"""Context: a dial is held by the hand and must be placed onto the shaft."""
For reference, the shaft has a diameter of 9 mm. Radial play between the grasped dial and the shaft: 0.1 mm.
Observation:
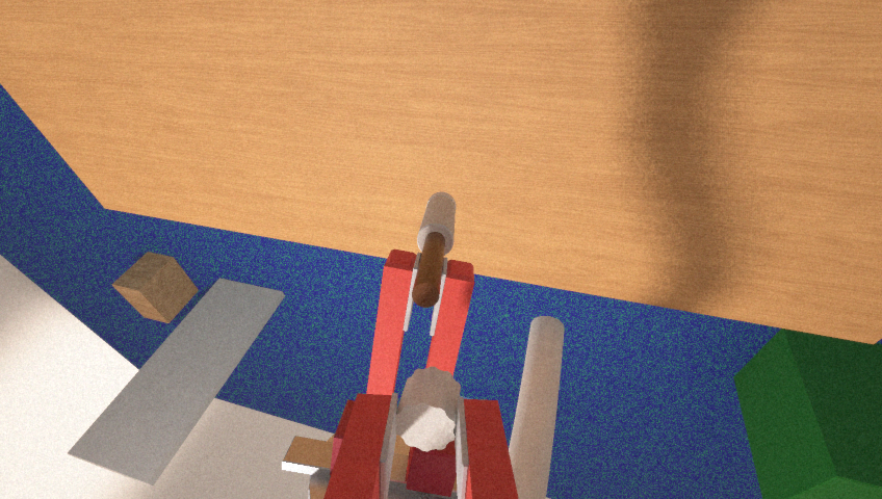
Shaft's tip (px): (425, 295)
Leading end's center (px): (433, 389)
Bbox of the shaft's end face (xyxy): [411, 282, 439, 307]
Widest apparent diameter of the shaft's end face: 28 px
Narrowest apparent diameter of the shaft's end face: 25 px
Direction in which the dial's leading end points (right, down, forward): [0.15, -0.37, 0.92]
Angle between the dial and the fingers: 10°
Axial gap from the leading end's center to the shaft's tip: 3.6 mm
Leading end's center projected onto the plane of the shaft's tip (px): (434, 382)
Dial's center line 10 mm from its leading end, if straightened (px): (431, 411)
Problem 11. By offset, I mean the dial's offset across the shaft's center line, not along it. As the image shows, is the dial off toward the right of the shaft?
Yes
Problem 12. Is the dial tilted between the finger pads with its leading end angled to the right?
Yes
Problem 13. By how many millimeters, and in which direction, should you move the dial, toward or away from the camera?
33.9 mm toward the camera
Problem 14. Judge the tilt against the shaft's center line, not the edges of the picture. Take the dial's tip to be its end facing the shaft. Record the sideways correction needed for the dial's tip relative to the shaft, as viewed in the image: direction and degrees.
Left, 5°
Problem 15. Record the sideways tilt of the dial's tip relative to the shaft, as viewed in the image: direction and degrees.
Right, 5°
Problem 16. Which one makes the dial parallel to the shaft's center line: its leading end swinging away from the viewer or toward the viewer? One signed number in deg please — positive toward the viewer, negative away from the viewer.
-1
